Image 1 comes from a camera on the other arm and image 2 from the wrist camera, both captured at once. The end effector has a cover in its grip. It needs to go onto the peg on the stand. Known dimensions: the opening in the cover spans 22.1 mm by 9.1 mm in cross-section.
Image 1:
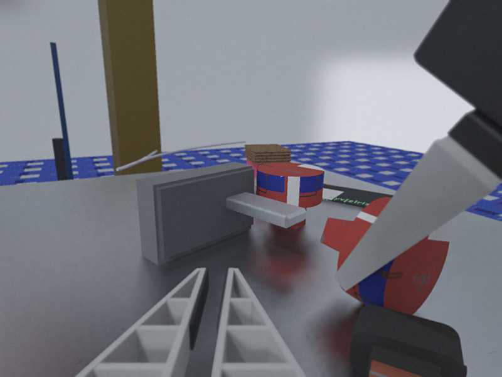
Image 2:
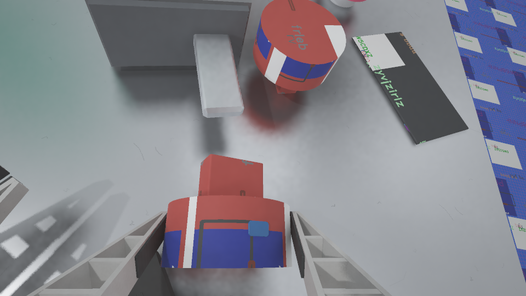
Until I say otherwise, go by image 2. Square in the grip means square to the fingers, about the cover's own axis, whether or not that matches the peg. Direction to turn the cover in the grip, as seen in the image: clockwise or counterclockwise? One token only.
counterclockwise

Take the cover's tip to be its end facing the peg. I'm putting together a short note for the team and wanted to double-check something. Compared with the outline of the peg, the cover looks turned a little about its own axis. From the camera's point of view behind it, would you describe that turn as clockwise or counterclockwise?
Clockwise

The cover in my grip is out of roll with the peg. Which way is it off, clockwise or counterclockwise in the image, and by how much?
Clockwise, by 17°.

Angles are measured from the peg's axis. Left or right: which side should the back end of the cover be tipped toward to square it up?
Right
